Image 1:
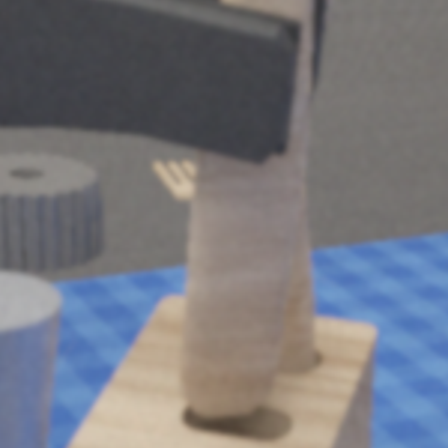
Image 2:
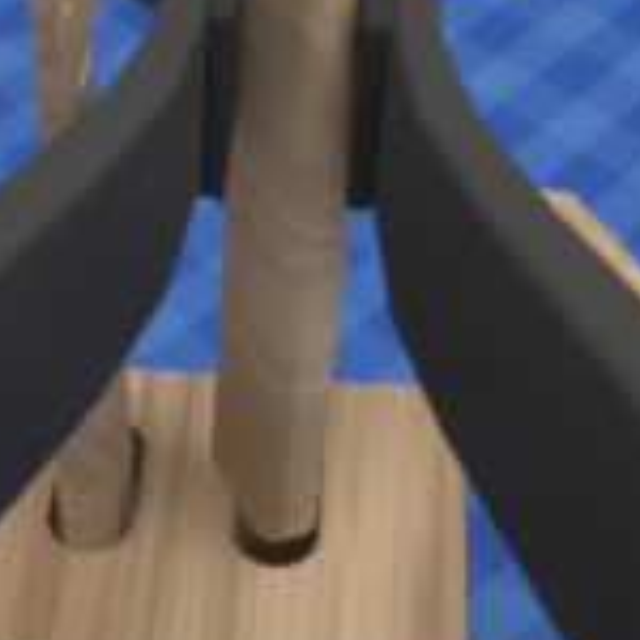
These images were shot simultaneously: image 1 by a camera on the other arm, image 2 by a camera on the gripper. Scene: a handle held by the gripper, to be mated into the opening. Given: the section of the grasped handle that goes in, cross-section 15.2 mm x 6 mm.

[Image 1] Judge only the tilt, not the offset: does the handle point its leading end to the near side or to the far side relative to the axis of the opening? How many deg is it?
far side, 3°
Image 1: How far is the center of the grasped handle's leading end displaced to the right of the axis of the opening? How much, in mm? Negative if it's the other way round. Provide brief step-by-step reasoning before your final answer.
Leading end at (225,407), opening at (236,420)
Gap along the axis ≈ 0.6 mm
Pushed straight in, it lands at (225,411)
Its miss has a component of 11.1 px left
Scale that way ≈ 6.46 px/mm
Offset = 11.1 / 6.46 = 1.7 mm
Final answer: -1.7
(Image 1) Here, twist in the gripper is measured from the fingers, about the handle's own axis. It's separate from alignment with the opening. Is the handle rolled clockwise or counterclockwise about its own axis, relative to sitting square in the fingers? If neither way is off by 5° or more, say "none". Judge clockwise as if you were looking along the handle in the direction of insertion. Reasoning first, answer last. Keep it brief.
Across its leading end, its midline runs from (196,410) to (253,405)
Square in the fingers, that would run from (197,400) to (252,415)
So it's rolled about 32° counterclockwise
Final answer: counterclockwise
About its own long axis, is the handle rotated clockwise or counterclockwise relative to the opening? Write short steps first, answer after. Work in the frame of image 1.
Across its leading end, its midline runs from (196,410) to (253,405)
Matched to the opening, that would run from (197,400) to (252,415)
So it's rolled about 32° counterclockwise
Final answer: counterclockwise
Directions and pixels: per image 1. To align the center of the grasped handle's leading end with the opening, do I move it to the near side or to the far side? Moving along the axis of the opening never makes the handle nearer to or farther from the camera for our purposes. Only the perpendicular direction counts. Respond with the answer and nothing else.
near side
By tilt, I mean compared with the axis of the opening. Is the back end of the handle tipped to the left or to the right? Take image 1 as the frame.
right
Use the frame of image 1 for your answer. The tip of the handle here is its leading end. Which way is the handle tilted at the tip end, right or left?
Left
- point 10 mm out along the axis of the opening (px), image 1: (234,366)
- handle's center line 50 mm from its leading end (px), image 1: (255,115)
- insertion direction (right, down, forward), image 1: [-0.01, 0.76, 0.65]
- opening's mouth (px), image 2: (279,495)
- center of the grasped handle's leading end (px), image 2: (260,509)
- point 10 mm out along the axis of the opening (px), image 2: (282,438)
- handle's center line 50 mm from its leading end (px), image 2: (292,111)
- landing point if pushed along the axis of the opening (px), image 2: (260,513)
